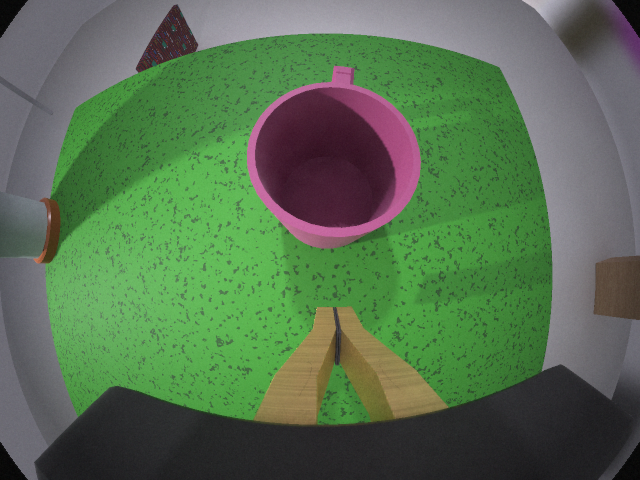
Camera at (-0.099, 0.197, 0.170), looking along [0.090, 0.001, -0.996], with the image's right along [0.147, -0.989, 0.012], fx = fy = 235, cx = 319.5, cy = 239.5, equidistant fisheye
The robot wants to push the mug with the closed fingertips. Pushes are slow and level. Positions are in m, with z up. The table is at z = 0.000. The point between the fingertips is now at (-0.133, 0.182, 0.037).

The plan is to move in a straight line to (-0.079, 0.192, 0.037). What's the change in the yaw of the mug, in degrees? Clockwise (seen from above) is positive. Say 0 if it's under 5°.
0

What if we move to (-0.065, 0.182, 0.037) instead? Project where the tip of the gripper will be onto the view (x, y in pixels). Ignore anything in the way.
(350, 207)

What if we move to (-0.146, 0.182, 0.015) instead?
(328, 331)

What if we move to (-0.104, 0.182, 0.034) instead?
(341, 273)

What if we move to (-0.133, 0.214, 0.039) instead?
(279, 314)

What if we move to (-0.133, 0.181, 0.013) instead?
(333, 313)

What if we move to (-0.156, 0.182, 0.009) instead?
(326, 343)

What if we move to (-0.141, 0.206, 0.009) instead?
(295, 318)
